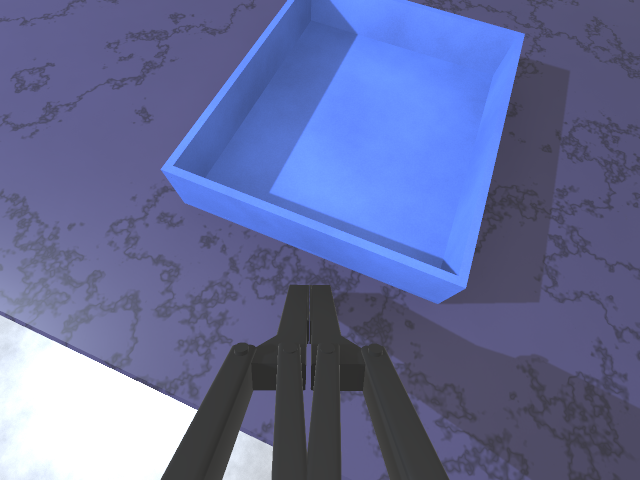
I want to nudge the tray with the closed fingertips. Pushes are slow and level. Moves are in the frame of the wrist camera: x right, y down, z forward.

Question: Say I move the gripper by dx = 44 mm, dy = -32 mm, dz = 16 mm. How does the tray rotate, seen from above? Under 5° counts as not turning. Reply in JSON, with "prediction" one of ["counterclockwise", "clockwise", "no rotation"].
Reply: {"prediction": "counterclockwise"}

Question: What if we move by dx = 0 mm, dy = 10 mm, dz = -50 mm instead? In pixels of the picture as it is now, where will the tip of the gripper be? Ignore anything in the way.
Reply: [304, 356]

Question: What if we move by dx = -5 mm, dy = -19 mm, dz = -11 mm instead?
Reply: [296, 255]

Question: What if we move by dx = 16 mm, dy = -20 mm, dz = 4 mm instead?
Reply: [344, 250]
